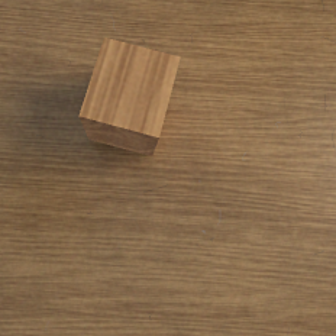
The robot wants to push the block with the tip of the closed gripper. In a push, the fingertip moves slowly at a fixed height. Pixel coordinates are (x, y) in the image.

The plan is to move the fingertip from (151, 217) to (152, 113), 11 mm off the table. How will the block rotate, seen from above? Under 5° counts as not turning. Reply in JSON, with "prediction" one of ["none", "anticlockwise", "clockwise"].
{"prediction": "anticlockwise"}
